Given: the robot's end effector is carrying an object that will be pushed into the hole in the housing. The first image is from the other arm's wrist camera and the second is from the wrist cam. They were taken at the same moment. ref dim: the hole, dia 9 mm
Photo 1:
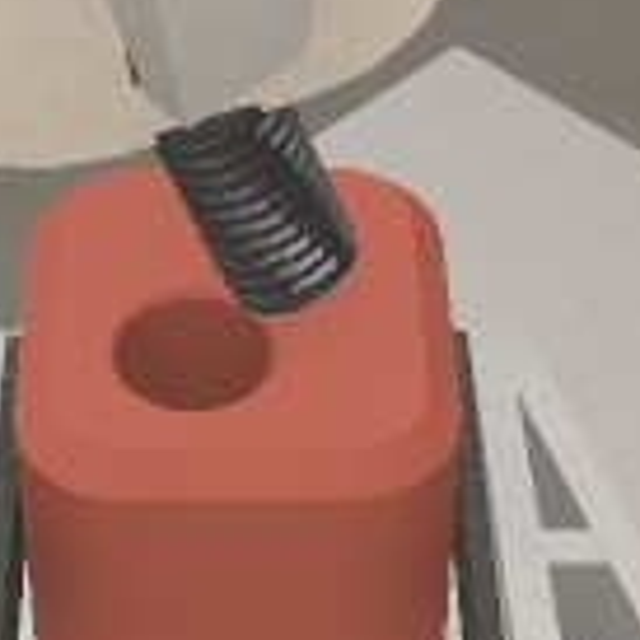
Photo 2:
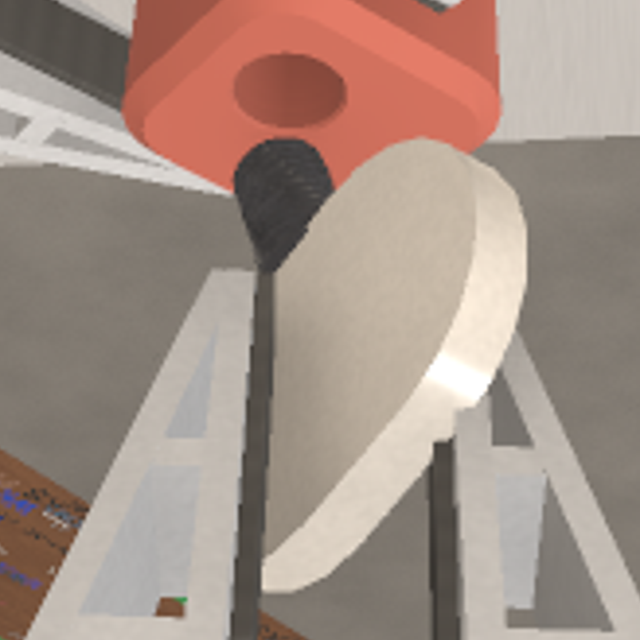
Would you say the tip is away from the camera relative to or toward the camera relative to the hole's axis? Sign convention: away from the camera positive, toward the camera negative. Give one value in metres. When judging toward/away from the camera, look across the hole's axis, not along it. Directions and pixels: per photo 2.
+0.0067
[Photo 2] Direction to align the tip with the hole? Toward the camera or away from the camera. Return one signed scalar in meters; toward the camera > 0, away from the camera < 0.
+0.0067
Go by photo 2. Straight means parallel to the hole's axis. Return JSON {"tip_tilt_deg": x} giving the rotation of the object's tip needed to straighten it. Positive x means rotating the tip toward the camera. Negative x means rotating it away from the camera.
{"tip_tilt_deg": 17}
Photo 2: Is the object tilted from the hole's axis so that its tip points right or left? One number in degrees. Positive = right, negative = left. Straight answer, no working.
-12
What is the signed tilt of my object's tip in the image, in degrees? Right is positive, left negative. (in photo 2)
-12°
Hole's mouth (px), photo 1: [194, 349]
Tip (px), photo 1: [294, 266]
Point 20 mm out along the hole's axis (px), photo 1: [187, 69]
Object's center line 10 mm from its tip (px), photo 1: [230, 139]
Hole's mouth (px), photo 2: [288, 94]
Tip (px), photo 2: [279, 175]
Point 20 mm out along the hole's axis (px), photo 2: [278, 291]
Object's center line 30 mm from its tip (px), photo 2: [357, 404]
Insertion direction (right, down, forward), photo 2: [0.04, -0.71, 0.70]
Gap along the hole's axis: 0.0029 m
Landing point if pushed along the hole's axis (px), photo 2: [281, 148]
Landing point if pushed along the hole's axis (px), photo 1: [294, 304]
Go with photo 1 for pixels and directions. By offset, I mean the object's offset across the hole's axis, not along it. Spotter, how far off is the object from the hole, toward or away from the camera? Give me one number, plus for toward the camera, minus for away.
-3.6 mm
